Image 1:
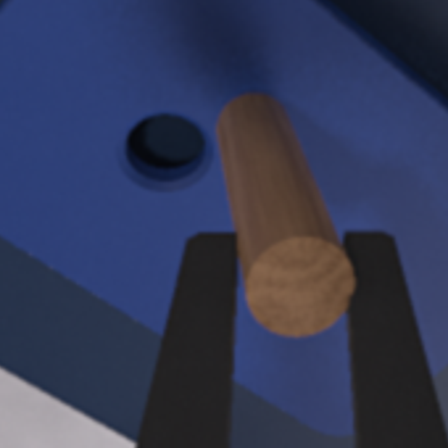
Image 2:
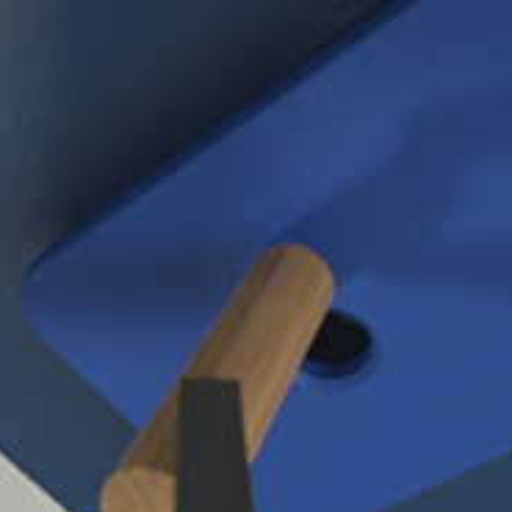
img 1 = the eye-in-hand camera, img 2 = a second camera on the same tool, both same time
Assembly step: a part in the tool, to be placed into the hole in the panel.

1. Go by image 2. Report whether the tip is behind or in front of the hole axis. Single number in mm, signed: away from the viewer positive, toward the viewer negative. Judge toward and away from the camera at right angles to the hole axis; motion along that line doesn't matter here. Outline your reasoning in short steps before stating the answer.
Image 2: tip at [291, 282], hole at [326, 350]
Image 1: tip at [253, 128], hole at [165, 152]
Let g be the gap along the axis, d the offset away from image 2's camera, and s the offset to the right in image 2
s ≈ -5.0 mm
In image 2 it looks -7.5 mm out along the axis: 0.63 g + 0.77 d + 0.02 s = -7.5
In image 1 it looks 11.4 mm across the axis (right is positive): -0.98 d + 0.21 s = 11.4
Solving: g = 3.8 mm, d = -12.7 mm
Final answer: -12.7

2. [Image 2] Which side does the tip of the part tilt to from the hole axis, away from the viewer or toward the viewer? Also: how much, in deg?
5° away

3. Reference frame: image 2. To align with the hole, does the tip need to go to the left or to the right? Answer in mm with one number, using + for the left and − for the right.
-5.0

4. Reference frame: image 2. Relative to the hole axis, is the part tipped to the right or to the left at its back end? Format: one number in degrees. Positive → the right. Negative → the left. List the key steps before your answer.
Tip at [291, 282]
30 mm back along its center line: [203, 435]
If it were straight, that would be at [267, 471]
The difference has a component of 66.6 px to the left
At about 10.91 px/mm, that's 66.6 / 10.91 = 6.1 mm
Its back end leans asin(6.1 / 30) = 12° that way, so its tip points to the right
Final answer: -12

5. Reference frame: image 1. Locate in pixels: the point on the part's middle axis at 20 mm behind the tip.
[271, 189]

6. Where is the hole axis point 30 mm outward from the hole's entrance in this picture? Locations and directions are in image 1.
[150, 306]

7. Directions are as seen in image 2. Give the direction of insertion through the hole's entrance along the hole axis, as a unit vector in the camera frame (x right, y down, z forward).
[0.15, -0.49, 0.86]

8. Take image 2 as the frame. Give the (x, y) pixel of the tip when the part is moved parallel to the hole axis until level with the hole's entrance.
[294, 263]

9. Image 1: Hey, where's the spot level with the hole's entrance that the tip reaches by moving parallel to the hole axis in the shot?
[252, 113]

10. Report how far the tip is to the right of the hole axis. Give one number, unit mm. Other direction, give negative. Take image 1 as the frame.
12.0

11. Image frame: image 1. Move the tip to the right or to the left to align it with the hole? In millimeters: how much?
12.0 mm left
